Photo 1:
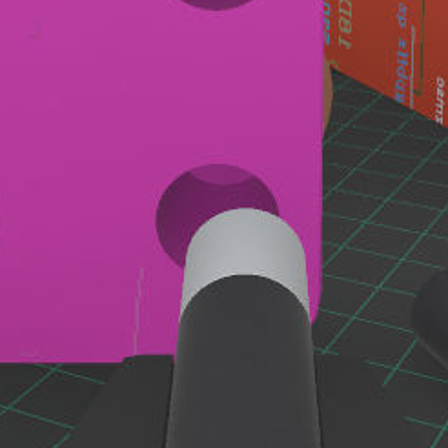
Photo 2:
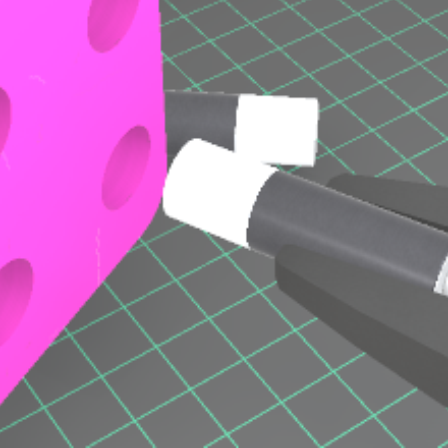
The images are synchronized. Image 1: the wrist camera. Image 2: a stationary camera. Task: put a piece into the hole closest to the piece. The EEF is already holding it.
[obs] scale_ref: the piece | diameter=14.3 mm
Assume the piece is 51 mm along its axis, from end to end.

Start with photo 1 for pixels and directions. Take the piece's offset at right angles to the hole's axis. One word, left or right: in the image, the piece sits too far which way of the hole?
right
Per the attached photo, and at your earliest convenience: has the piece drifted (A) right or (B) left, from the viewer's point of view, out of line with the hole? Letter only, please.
A
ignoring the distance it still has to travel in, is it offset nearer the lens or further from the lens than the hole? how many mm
further from the lens, 1 mm
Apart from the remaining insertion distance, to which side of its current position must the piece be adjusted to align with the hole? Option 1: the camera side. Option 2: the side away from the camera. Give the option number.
1
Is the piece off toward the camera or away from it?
away
